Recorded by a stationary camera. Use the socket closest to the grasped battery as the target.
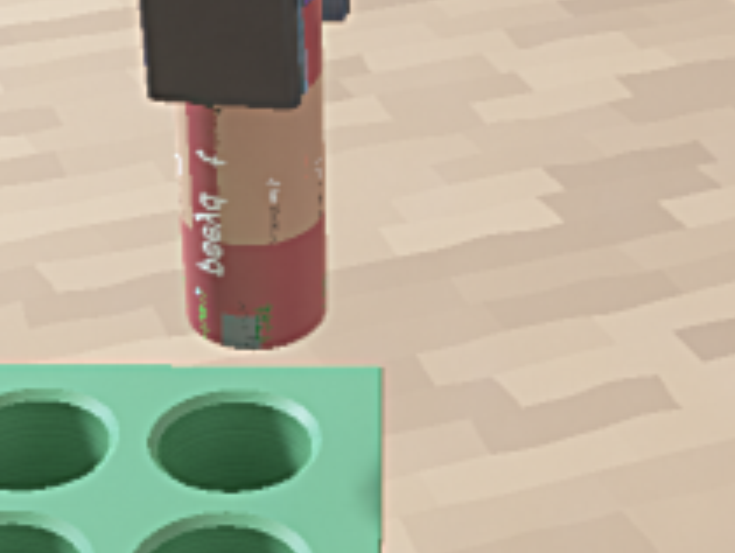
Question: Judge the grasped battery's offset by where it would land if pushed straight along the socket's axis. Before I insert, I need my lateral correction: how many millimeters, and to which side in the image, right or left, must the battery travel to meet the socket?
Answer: 4 mm, left

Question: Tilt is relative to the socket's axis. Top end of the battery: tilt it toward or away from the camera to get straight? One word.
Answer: away
